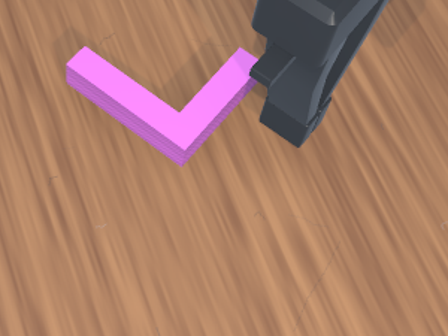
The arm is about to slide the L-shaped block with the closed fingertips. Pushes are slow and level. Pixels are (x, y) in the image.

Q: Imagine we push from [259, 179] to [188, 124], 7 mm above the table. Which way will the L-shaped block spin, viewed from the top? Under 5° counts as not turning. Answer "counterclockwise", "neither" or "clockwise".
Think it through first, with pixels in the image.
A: In the image, it goes mostly left.
The center of mass is at [167, 102].
The push's line passes through the center of mass.
Pushing left, through the center of mass, slides it with almost no turn.
Answer: neither
